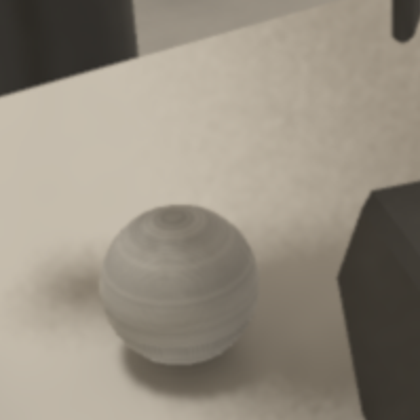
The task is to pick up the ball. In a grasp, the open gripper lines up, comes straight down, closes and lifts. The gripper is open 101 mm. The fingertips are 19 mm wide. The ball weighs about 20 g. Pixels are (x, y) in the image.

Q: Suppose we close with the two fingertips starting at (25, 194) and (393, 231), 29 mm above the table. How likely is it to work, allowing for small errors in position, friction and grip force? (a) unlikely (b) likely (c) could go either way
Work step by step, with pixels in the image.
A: Way in: clear.
The fingers overlap it by 8 mm from their tips.
They meet a corner or a slope.
That's too steep for friction to hold.
Answer: a
